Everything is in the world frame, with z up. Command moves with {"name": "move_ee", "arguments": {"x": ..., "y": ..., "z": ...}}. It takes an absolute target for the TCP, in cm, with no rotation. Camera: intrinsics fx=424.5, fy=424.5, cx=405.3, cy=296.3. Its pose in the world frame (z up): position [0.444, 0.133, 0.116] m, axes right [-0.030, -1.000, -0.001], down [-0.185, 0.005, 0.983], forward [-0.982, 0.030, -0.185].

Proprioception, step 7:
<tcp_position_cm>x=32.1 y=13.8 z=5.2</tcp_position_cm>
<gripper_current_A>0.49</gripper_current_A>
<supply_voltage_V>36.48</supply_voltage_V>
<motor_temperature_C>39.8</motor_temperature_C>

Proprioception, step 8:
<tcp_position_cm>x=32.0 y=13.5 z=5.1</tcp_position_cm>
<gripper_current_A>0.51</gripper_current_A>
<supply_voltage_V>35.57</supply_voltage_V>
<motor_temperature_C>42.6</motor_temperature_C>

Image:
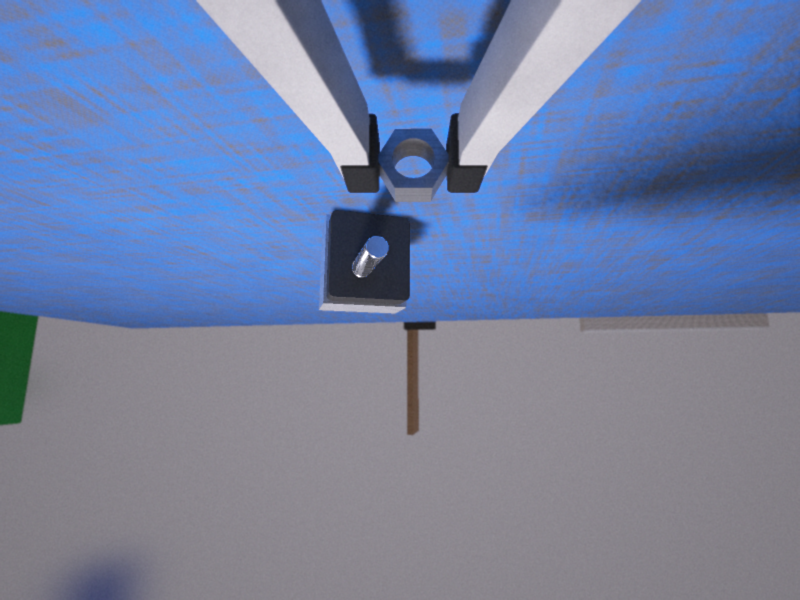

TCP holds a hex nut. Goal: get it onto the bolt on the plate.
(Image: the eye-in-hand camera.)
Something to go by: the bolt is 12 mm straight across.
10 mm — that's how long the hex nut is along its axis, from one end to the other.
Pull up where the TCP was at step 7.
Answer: x=32.1 y=13.8 z=5.2

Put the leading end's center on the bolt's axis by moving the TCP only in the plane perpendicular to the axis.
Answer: {"name": "move_ee", "arguments": {"x": 31.8, "y": 13.0, "z": 5.2}}

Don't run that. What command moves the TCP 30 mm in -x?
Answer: {"name": "move_ee", "arguments": {"x": 29.0, "y": 13.5, "z": 5.1}}
